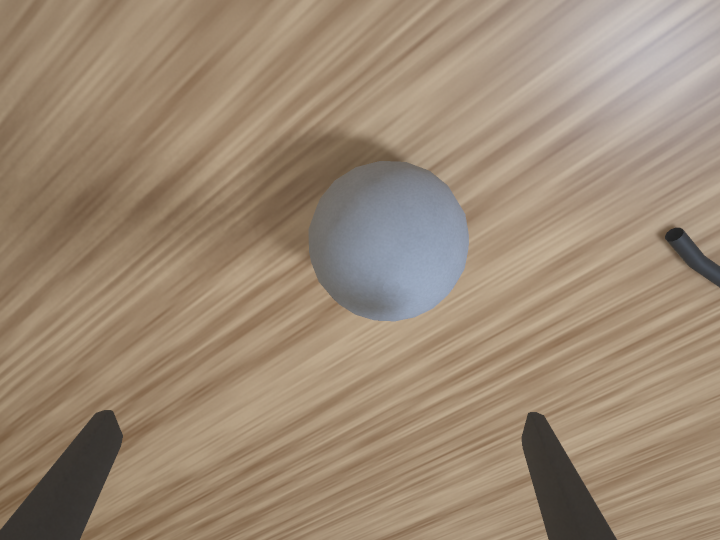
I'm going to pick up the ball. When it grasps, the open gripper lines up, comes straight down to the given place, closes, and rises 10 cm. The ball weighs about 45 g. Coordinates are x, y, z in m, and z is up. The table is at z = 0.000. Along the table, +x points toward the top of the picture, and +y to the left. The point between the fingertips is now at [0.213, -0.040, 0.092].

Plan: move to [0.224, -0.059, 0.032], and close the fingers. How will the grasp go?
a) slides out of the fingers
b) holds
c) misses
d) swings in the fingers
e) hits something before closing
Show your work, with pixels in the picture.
Open fingertips: [246, 251] and [538, 252]
Their height above the table: 0.032 m
Way in: clear.
The fingers overlap it by 0.020 m from their tips.
Width at the pads: 0.050 m
Once gripped, the pads press on it about 10° from head-on.
Weight: about 45 g
Center of mass: [387, 241], 0.000 m horizontally from the middle of where it's gripped
The pads can hold that.
Answer: b

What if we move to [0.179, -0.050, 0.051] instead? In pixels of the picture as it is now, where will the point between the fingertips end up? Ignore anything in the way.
[361, 392]

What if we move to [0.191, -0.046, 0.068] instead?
[350, 406]

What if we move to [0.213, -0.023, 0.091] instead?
[247, 419]
